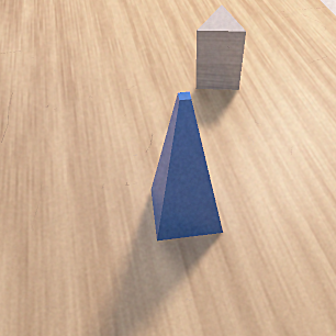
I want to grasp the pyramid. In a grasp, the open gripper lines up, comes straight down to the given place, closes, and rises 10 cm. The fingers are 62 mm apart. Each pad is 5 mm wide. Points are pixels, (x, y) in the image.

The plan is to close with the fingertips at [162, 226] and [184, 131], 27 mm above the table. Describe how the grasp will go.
It's held firmly, and lifts cleanly.
